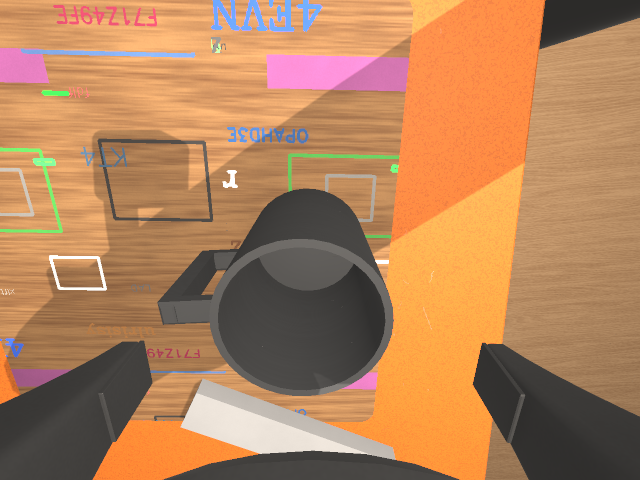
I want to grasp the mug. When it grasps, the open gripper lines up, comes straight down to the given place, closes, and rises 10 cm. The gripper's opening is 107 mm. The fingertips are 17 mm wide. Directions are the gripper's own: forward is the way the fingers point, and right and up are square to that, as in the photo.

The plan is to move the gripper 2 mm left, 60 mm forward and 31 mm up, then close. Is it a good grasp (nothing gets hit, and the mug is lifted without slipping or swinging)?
No
